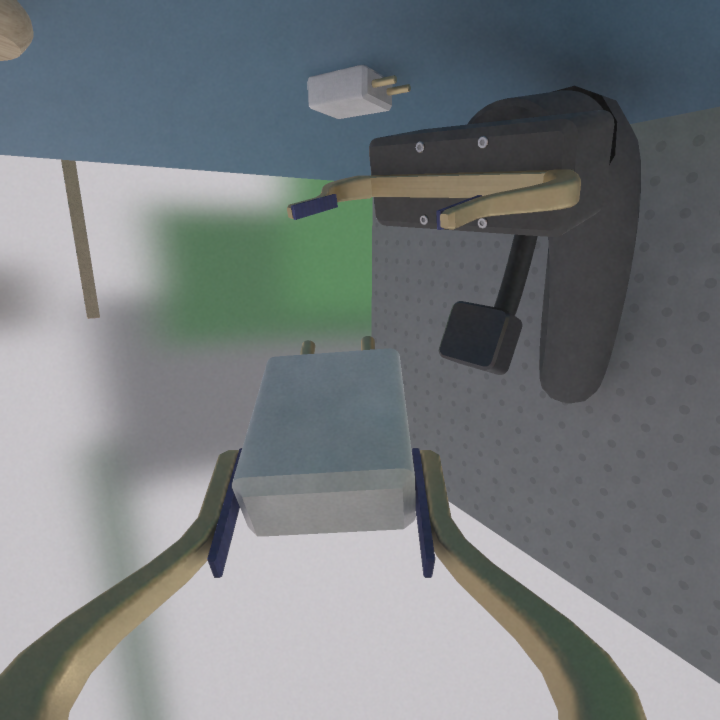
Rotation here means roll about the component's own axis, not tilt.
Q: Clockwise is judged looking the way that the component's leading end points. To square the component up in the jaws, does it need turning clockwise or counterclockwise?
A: Clockwise
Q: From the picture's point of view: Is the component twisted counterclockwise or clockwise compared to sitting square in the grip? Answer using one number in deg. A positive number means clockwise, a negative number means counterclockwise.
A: -5
